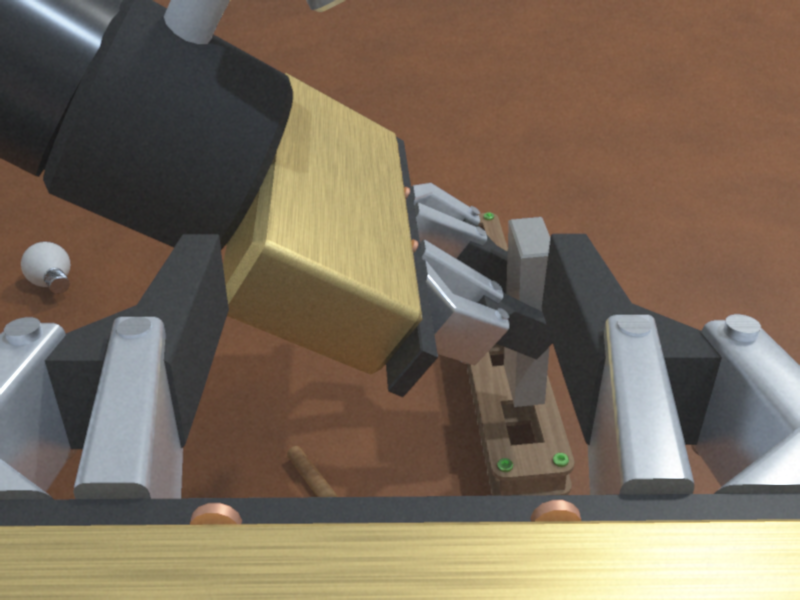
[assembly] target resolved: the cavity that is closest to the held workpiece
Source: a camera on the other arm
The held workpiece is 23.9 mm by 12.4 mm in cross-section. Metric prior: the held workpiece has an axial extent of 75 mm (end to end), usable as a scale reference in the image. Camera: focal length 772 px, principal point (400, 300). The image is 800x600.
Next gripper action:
It's lined up and straight, so guide it straight in.
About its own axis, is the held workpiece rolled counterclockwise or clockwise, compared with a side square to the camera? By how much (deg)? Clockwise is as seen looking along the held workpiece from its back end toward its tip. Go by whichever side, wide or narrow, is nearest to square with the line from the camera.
counterclockwise, 13°
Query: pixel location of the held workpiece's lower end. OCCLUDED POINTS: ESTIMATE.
(523, 385)
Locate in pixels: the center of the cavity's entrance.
(521, 421)
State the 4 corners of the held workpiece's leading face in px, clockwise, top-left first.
(506, 368), (531, 366), (542, 404), (515, 406)
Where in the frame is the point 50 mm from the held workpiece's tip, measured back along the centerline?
(529, 291)
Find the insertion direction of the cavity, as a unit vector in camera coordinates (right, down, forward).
[0.06, 0.78, 0.62]
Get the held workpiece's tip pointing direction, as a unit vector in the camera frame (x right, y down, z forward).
[0.06, 0.78, 0.62]
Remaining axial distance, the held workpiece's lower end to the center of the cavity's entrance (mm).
21 mm
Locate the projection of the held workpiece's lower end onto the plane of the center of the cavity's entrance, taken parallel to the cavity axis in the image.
(521, 421)
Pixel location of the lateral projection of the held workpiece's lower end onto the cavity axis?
(523, 385)
